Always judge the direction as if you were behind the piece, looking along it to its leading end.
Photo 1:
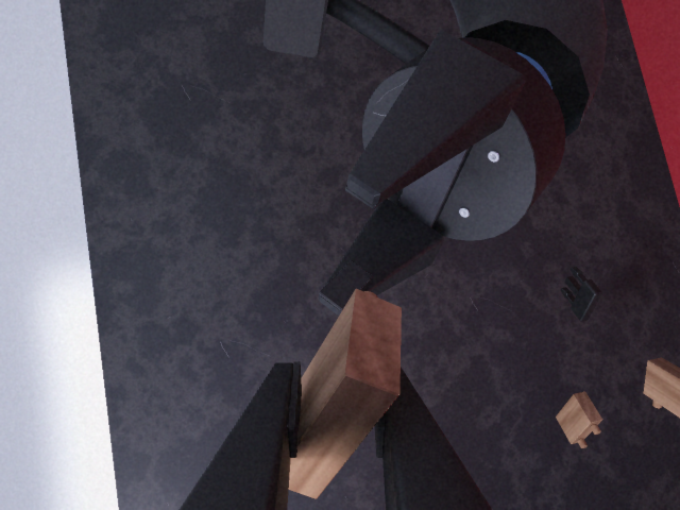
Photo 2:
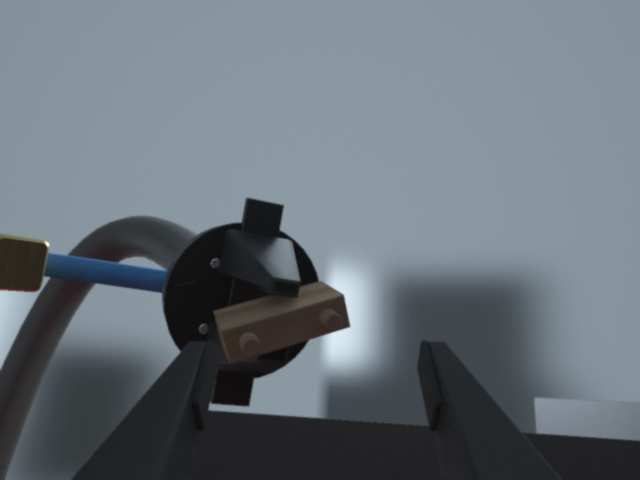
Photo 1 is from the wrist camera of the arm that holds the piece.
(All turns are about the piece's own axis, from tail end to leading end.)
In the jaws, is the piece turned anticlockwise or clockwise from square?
clockwise
